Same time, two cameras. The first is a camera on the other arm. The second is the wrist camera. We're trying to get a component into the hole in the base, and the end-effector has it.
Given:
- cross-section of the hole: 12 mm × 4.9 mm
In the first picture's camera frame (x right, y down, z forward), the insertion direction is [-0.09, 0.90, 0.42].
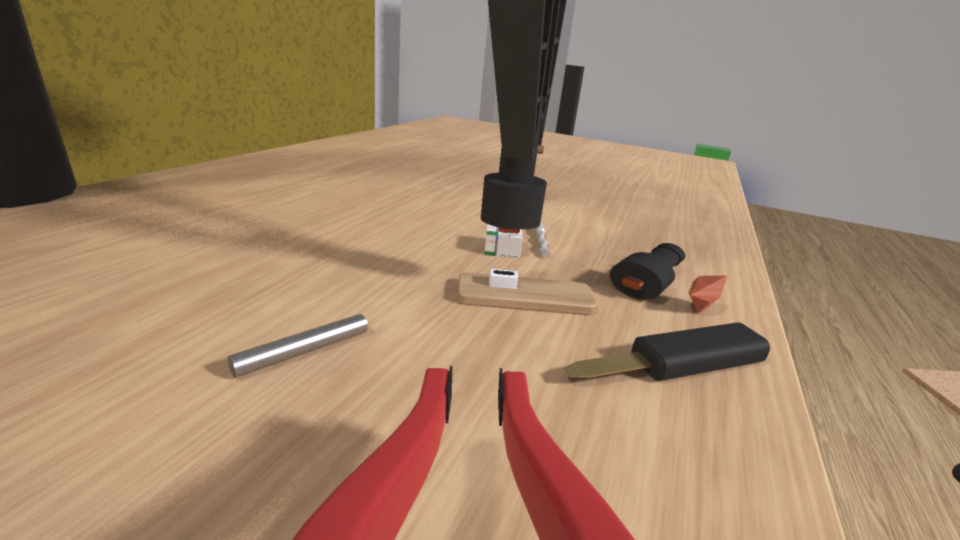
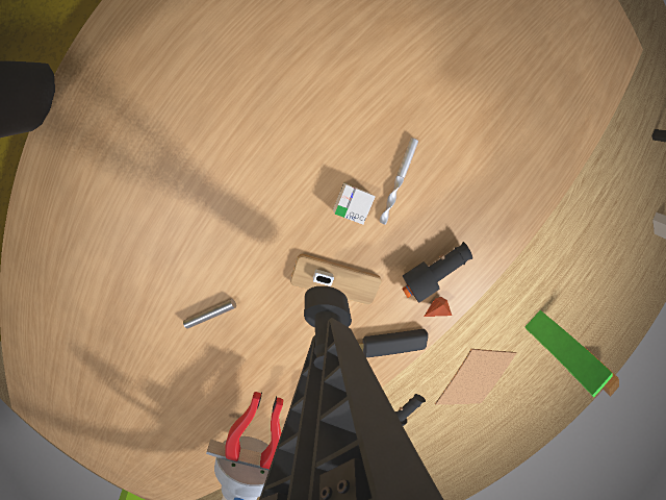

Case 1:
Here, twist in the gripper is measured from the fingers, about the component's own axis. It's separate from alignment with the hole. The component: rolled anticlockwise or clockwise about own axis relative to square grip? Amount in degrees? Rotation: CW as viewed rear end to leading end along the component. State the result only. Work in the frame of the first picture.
17 deg anticlockwise

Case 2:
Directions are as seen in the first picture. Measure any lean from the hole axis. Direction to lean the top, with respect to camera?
Away from the camera.
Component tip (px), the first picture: (509, 231)
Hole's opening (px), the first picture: (503, 272)
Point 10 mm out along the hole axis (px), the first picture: (505, 256)
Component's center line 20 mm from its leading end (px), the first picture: (513, 196)
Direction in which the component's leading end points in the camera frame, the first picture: [-0.09, 0.87, 0.49]
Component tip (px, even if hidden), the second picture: (326, 294)
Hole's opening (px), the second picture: (323, 279)
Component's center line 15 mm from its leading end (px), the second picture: (327, 306)
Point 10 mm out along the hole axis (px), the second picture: (324, 285)
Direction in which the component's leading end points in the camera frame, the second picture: [-0.07, -0.41, 0.91]
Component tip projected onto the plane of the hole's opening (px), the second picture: (323, 279)
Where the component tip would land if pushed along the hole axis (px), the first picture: (503, 272)

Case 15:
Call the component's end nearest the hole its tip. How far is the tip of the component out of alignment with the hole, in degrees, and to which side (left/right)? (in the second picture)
2 degrees, right

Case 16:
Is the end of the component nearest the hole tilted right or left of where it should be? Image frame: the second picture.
right
